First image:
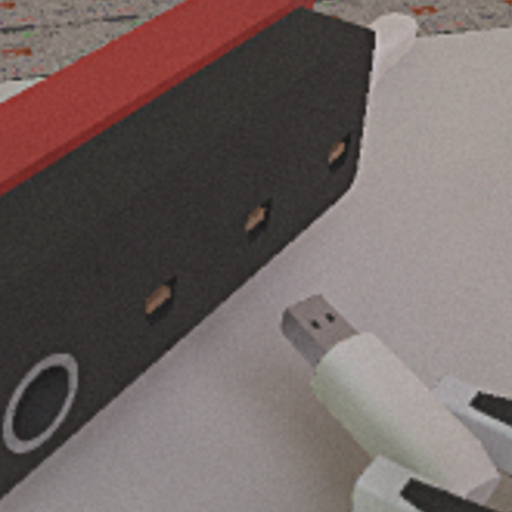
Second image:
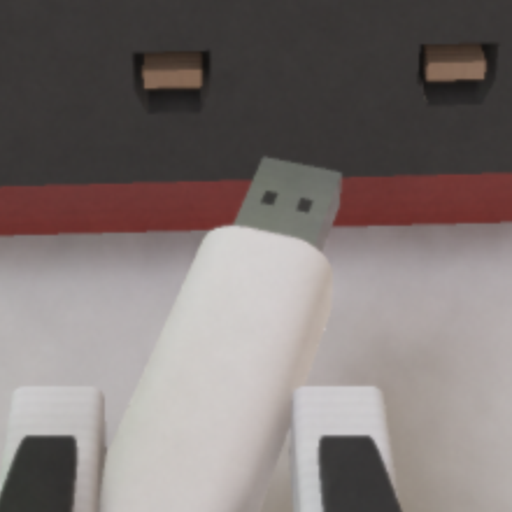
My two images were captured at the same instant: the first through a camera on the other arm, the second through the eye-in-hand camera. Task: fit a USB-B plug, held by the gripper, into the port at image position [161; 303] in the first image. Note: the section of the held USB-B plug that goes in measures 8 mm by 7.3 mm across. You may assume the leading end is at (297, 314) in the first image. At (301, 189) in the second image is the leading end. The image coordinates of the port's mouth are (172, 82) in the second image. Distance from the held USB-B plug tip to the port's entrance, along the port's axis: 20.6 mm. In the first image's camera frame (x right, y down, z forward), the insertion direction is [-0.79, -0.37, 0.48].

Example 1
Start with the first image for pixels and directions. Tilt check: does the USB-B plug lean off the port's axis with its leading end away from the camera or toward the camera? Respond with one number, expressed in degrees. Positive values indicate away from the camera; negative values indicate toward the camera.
+7

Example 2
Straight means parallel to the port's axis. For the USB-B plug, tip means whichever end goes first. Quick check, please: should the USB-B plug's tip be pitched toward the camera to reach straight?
Yes

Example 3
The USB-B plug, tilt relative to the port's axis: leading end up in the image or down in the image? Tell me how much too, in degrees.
19° up

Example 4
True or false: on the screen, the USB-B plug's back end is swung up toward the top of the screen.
False

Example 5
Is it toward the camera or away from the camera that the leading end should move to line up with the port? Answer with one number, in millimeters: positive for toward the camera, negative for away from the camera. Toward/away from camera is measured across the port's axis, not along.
+9.7

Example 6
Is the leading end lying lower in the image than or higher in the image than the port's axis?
Higher
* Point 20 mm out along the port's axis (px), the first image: (253, 350)
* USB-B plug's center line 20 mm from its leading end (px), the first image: (370, 391)
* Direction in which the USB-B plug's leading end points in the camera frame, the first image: [-0.55, -0.62, 0.56]
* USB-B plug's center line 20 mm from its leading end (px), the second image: (243, 334)
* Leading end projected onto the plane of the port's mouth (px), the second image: (291, 83)
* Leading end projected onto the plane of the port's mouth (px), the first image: (204, 269)
